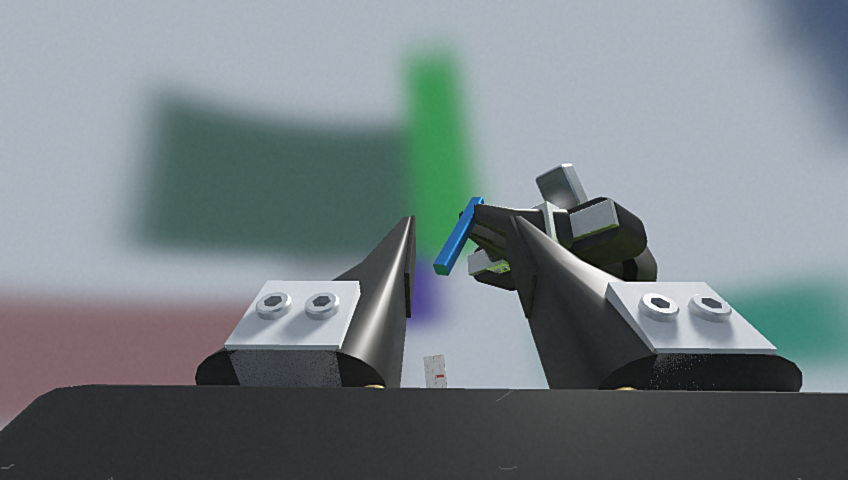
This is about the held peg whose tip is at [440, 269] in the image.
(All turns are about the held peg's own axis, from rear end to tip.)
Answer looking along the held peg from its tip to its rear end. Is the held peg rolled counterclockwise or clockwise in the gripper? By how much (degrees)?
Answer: 28° clockwise
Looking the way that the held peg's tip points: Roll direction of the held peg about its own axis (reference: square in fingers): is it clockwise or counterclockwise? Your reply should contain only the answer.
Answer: counterclockwise
